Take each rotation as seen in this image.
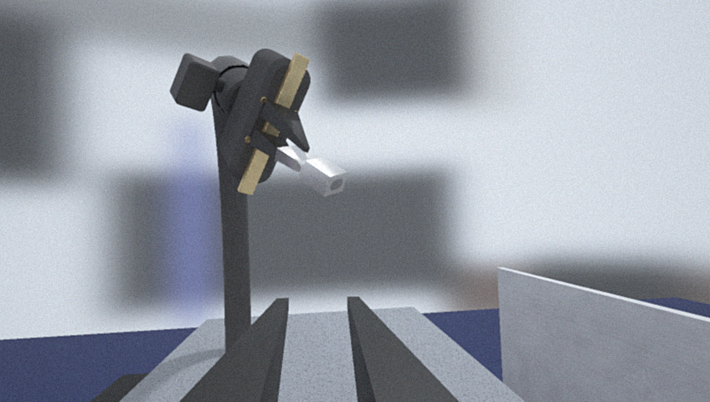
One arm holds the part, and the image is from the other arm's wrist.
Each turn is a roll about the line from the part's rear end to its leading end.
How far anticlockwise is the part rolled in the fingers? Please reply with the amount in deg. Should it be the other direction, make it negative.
16
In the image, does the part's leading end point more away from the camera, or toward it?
toward
